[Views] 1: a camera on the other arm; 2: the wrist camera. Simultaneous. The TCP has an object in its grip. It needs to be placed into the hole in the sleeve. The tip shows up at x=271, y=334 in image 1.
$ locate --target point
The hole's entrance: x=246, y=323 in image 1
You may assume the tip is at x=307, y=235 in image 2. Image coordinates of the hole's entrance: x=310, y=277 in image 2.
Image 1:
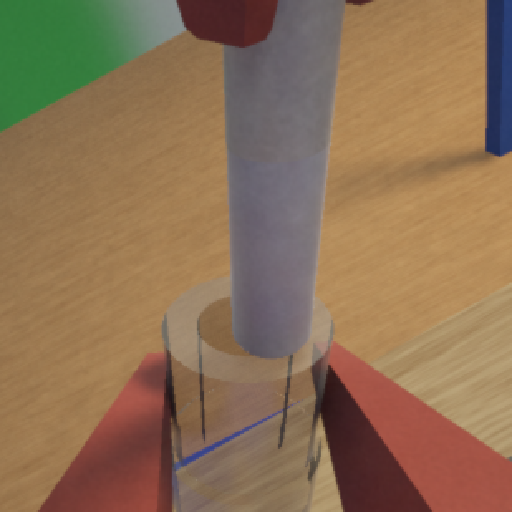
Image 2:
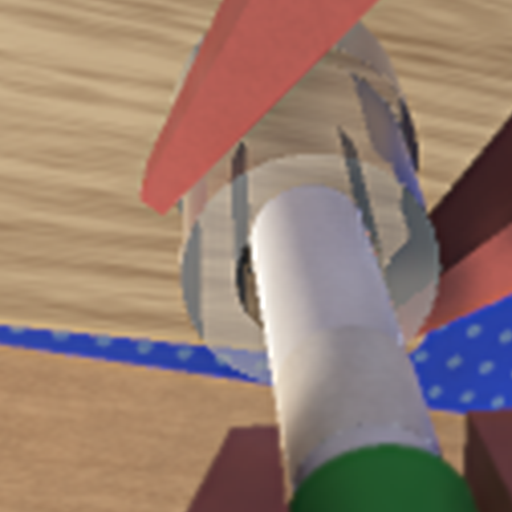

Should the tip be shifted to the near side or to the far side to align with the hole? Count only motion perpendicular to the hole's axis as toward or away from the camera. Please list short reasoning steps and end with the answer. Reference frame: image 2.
Image 2: tip at x=307, y=235, hole at x=310, y=277
Image 1: tip at x=271, y=334, hole at x=246, y=323
Let g be the gap along the axis, d the offset away from image 2's camera, and s the offset to the right in image 2
s ≈ 0.3 mm
In image 2 it looks -4.1 mm out along the axis: 0.46 g + 0.89 d = -4.1
In image 1 it looks -1.6 mm out along the axis: 0.78 g + 0.36 d - 0.5 s = -1.6
Solving: g = 0.4 mm, d = -4.8 mm
=> far side
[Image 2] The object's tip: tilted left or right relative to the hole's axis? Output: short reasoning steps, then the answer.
Tip at x=307, y=235
30 mm back along its center line: x=346, y=395
If it were straight, that would be at x=331, y=395
The difference has a component of 15.0 px right
At about 12.34 px/mm, that's 15.0 / 12.34 = 1.2 mm
Its rear end leans asin(1.2 / 30) = 2° that way, so its tip points left
=> left
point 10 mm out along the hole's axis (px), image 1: x=247, y=267
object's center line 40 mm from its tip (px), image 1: x=281, y=21
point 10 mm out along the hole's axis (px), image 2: x=317, y=325
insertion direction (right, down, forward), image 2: [-0.02, -0.59, 0.80]
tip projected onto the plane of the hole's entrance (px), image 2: x=307, y=233
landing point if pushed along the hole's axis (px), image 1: x=271, y=336
